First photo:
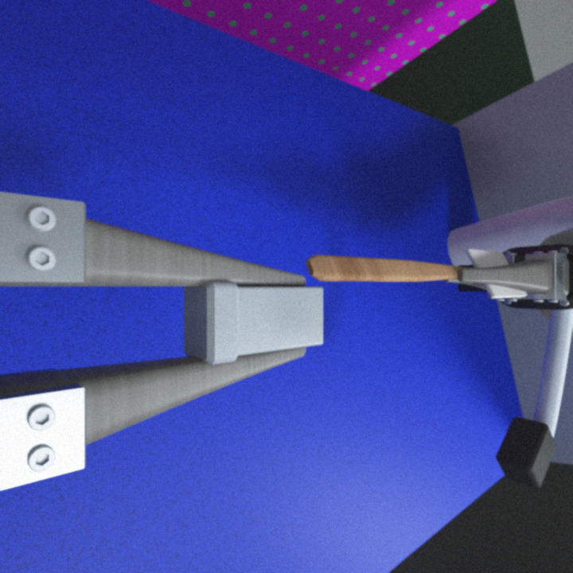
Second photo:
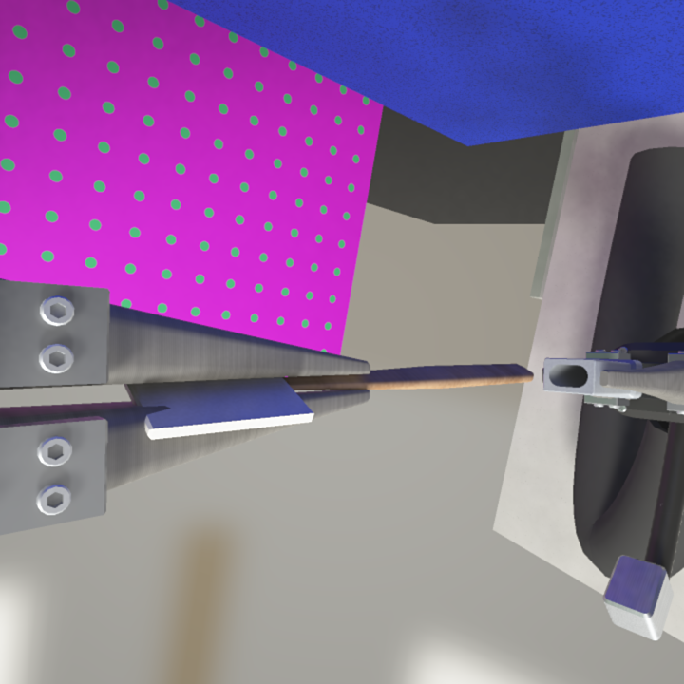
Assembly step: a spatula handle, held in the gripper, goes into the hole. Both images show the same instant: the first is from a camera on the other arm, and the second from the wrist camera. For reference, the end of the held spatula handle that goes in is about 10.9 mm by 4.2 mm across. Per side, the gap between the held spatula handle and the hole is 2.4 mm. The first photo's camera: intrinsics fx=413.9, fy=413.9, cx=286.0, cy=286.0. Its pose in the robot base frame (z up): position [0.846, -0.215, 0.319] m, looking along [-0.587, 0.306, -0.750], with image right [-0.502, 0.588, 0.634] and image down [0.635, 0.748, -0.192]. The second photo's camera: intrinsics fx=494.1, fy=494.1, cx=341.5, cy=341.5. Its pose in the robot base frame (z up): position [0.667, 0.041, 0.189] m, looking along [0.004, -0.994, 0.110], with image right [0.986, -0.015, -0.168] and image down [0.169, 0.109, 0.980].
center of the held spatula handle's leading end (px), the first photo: x=309, y=267
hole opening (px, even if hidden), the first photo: x=310, y=314
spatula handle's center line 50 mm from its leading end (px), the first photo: x=395, y=270
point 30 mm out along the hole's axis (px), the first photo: x=362, y=311
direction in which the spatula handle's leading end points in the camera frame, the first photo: [-0.79, 0.00, -0.61]
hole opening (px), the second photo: x=567, y=375
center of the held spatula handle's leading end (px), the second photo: x=527, y=372
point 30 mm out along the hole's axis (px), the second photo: x=529, y=373
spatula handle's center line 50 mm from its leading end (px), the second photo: x=455, y=375
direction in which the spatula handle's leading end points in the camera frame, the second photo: [0.76, 0.01, 0.64]
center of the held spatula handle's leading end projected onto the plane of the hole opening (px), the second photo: x=527, y=372
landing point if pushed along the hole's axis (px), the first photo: x=309, y=267
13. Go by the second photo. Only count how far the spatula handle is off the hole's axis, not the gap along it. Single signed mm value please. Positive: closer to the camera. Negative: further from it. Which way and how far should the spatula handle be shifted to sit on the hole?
17.3
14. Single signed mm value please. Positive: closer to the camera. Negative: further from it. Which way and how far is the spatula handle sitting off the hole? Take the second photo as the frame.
-17.3
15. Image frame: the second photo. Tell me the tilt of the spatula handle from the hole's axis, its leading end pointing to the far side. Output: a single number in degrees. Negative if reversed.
-0.2
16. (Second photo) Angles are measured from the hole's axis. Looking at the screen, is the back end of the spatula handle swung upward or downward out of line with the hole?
downward
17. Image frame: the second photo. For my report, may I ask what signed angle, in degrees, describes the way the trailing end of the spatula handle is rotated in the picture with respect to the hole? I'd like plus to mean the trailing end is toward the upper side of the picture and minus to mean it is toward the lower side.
-3.1°
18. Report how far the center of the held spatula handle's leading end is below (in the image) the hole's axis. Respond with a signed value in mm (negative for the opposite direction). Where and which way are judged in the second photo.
-0.5
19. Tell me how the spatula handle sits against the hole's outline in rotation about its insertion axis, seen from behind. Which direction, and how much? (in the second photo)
Clockwise, 29.3 degrees
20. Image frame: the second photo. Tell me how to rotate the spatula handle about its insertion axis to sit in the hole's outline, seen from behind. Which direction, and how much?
Counterclockwise, 29.3 degrees
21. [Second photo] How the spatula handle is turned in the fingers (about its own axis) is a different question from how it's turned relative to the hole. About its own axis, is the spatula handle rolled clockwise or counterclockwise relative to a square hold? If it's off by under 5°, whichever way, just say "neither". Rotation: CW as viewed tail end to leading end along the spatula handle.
clockwise
